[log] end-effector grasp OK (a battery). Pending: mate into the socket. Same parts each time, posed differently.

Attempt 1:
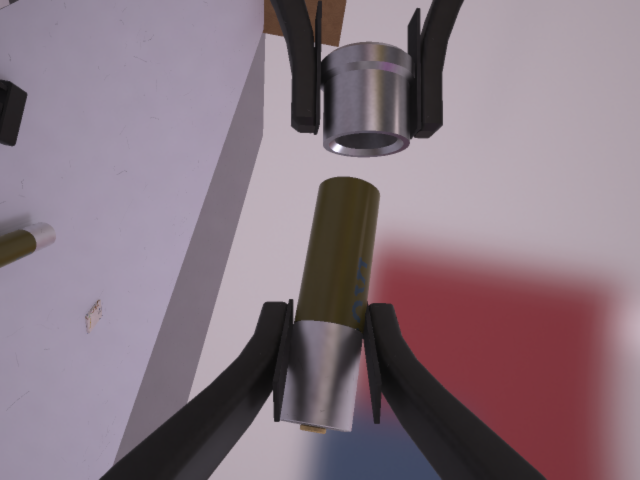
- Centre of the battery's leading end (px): (349, 191)

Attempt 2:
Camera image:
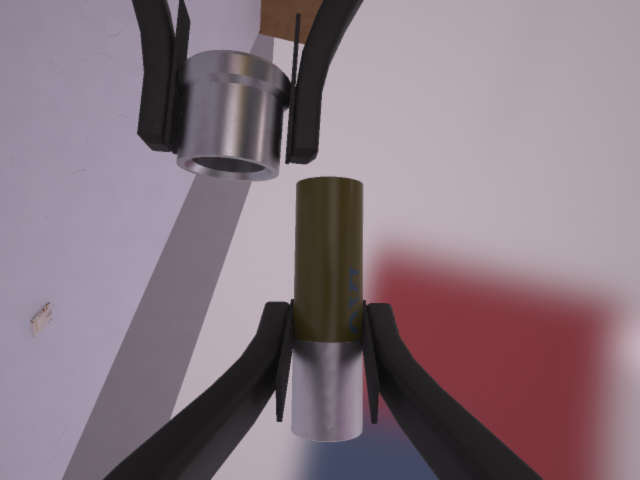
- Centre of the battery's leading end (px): (329, 183)

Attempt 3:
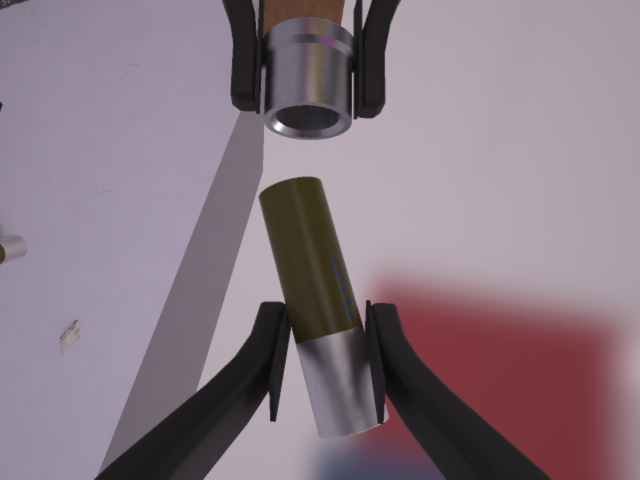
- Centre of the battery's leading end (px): (290, 189)

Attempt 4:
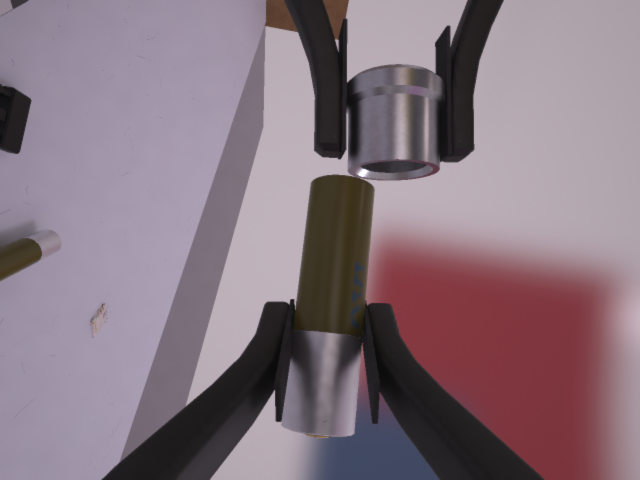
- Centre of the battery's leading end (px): (342, 186)

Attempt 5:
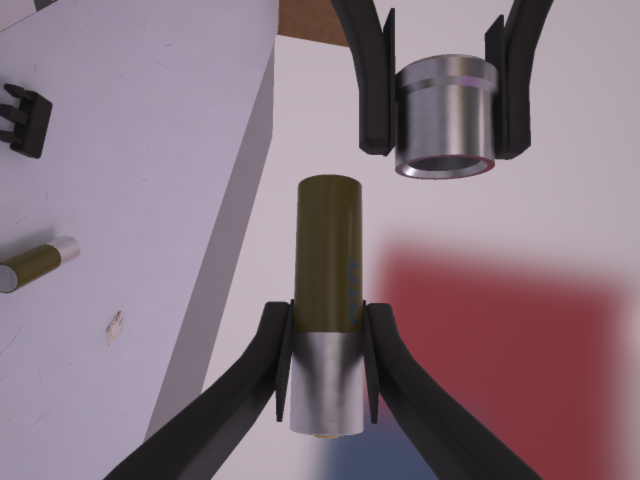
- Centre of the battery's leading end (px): (329, 186)

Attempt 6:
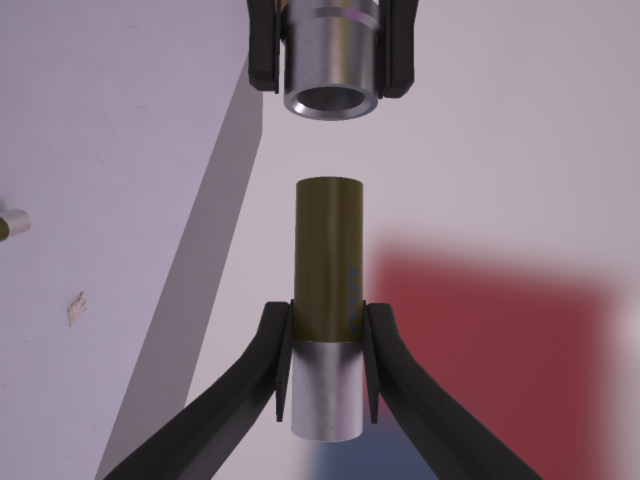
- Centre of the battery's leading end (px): (329, 183)

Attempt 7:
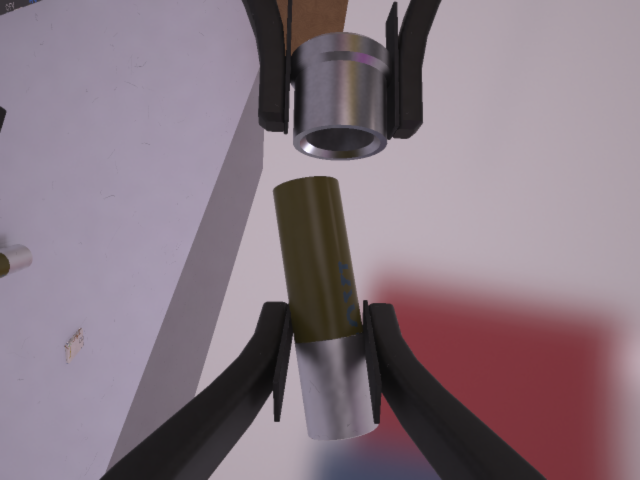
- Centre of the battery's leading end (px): (305, 185)
